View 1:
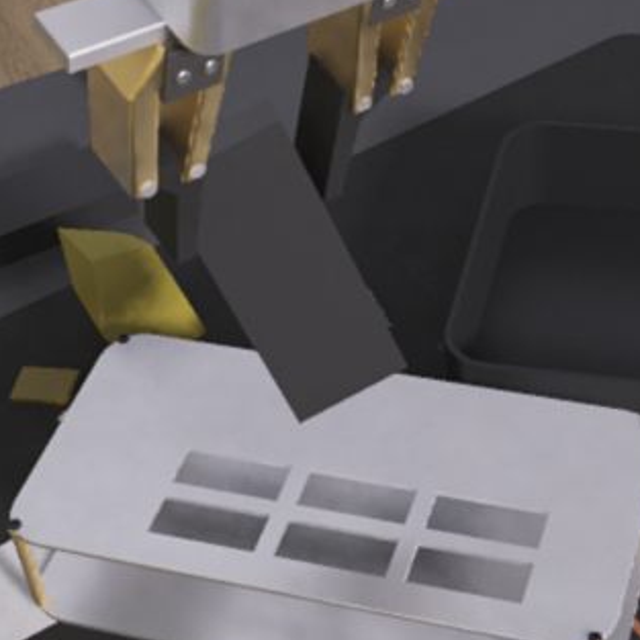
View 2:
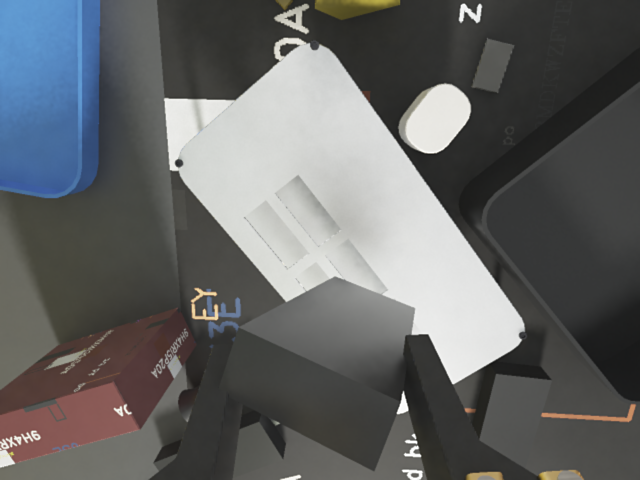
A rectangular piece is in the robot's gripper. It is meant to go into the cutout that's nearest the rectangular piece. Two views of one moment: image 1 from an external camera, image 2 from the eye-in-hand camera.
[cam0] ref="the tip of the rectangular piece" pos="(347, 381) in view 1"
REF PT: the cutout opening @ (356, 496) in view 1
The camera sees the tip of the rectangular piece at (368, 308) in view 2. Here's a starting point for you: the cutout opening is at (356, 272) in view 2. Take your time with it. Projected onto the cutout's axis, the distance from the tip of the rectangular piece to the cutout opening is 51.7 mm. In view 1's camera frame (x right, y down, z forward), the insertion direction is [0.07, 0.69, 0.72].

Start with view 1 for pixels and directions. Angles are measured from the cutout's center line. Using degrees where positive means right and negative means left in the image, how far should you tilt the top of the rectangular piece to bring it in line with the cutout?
17.7°
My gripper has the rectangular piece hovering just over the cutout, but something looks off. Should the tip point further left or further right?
Further left.
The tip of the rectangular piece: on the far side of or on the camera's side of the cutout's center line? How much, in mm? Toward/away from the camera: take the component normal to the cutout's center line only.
far side, 3.8 mm
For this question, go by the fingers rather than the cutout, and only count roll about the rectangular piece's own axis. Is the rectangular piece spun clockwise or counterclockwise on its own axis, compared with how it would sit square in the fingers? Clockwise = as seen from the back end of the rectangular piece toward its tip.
clockwise
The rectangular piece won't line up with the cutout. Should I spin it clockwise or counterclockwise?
Spin it 34.8° clockwise.
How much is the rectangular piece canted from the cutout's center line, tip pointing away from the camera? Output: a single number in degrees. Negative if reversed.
-6.2
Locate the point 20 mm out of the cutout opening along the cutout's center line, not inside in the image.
(351, 456)
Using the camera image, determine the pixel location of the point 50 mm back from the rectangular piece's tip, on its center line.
(283, 266)
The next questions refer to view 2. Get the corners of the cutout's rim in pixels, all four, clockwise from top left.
(324, 255), (348, 238), (388, 290), (365, 305)
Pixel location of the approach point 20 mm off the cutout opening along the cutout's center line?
(358, 286)
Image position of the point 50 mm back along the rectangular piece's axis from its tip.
(346, 337)
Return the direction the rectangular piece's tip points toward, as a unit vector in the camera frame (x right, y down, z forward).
[0.26, -0.03, 0.96]
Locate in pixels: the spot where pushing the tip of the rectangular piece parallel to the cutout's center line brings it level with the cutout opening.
(362, 269)
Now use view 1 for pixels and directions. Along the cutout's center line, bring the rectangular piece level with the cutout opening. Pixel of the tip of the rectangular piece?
(360, 487)
